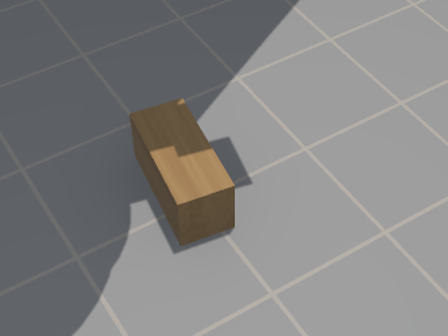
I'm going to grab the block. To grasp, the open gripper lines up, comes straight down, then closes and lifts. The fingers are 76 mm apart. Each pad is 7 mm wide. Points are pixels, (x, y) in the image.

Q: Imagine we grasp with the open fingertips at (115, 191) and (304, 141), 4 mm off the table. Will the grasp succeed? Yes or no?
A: Yes
